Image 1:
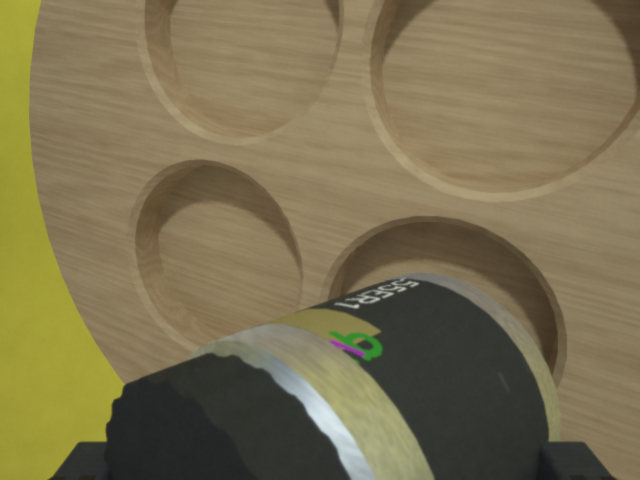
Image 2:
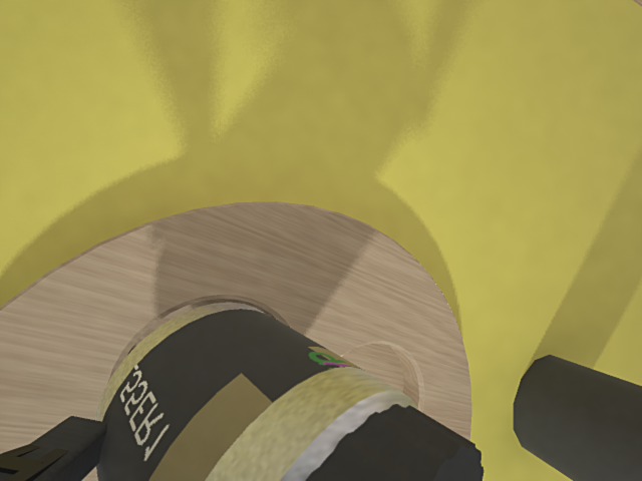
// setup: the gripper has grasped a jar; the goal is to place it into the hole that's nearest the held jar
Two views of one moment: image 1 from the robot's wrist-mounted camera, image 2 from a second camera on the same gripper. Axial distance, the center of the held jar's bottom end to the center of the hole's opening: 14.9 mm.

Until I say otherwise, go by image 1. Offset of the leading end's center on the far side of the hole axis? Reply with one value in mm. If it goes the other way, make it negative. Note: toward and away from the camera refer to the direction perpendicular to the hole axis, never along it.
4.2
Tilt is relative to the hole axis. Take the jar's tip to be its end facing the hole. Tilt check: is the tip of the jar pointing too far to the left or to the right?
right
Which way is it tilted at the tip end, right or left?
right
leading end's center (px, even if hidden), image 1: [440, 385]
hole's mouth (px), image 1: [430, 336]
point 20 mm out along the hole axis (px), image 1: [415, 369]
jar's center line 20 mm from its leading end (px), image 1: [395, 417]
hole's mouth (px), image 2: [216, 385]
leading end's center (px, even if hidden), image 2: [206, 389]
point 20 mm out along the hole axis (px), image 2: [221, 416]
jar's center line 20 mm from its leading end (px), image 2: [236, 426]
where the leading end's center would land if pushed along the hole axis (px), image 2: [204, 369]
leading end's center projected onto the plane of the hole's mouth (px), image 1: [449, 359]
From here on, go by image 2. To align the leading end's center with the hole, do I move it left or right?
right
